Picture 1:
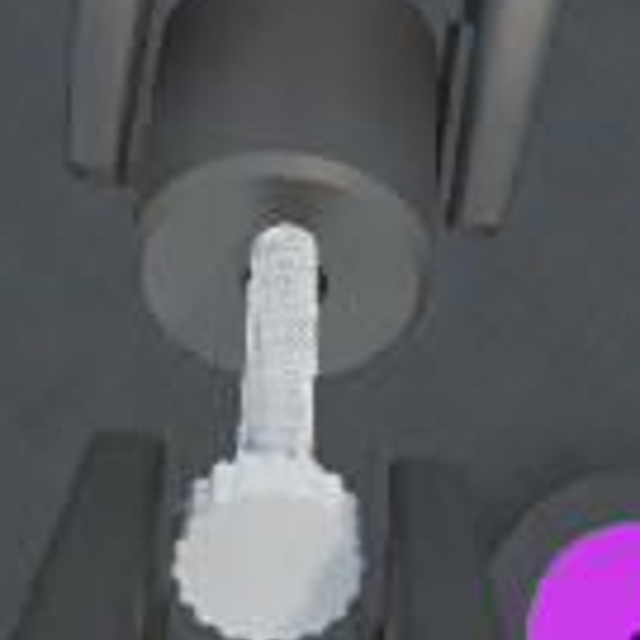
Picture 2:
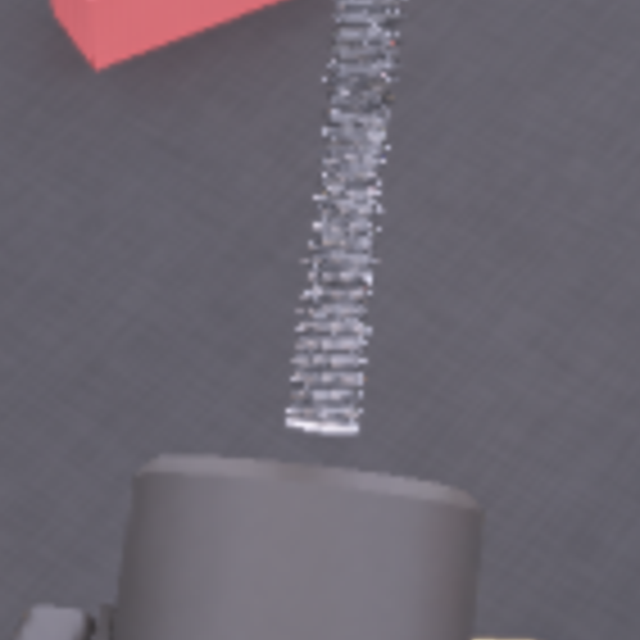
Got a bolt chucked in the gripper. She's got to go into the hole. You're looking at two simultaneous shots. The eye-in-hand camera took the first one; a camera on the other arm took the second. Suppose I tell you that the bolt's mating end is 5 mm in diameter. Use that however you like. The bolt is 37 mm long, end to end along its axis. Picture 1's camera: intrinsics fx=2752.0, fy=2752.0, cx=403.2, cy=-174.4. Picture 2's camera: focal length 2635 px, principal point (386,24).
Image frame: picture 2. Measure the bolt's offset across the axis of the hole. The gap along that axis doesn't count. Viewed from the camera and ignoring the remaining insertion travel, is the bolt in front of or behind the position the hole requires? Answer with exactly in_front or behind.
in_front
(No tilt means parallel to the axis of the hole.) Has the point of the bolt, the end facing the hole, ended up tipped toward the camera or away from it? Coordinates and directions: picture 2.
Away from it
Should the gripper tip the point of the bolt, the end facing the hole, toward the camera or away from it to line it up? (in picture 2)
Toward the camera
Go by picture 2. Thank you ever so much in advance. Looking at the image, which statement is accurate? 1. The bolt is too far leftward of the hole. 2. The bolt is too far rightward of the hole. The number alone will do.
2
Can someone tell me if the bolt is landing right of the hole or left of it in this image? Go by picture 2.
It's landing right of it.
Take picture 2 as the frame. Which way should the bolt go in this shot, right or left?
It should go left.
